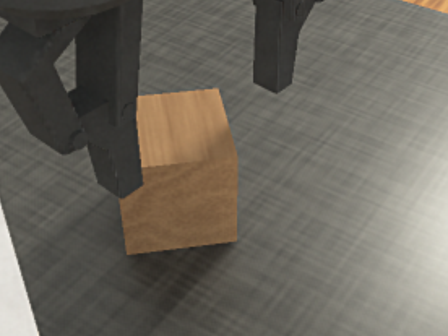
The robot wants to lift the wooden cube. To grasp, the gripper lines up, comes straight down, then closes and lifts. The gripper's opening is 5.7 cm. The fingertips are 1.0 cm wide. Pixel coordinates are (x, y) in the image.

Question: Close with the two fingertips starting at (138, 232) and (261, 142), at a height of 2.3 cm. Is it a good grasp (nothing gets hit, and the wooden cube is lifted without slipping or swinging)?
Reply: No.
